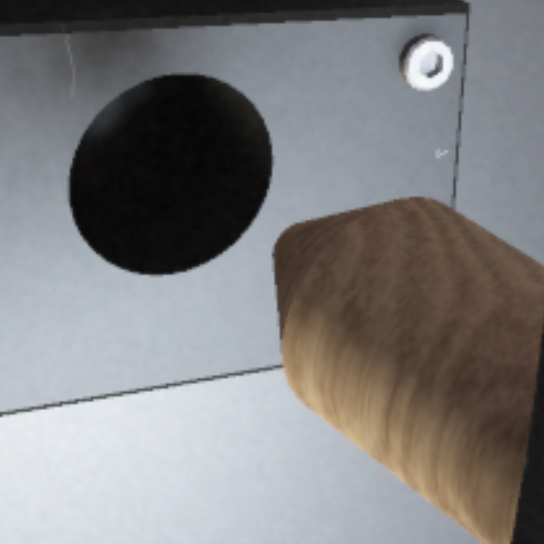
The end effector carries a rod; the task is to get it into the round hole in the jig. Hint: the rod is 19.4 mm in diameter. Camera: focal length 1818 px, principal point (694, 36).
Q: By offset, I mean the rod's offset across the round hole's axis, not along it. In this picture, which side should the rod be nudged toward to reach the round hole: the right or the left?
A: It should be nudged toward the left.
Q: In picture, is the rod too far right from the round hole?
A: Yes
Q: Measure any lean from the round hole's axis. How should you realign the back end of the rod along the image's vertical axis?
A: Tilt it up
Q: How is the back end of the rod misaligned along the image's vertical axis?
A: Tilted down
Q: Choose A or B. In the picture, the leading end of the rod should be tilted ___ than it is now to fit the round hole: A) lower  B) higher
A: A
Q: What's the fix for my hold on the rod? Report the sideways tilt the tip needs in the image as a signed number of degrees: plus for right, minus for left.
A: 11°
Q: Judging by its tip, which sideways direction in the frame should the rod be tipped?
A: Right
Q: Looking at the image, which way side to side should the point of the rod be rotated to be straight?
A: Right
